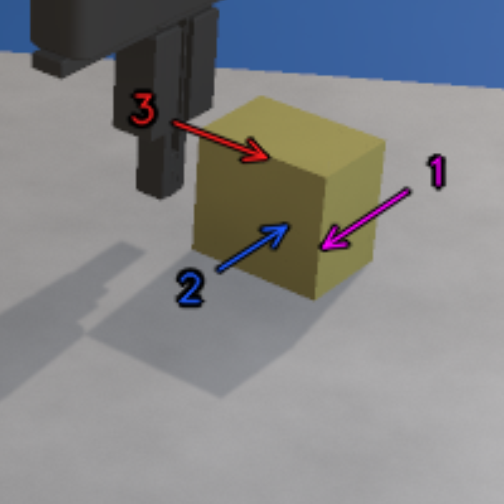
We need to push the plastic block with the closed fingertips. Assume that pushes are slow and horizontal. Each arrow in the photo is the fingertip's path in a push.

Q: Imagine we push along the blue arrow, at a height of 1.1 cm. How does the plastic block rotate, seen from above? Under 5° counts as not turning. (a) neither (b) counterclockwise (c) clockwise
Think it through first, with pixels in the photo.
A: The push goes from [219, 269] to [285, 227].
In the photo, it goes mostly right.
The center of mass is at [287, 196]. Projected to the push's height, it's at [284, 227].
The push's line passes through the center of mass.
Pushing right, through the center of mass, slides it with almost no turn.
Answer: a
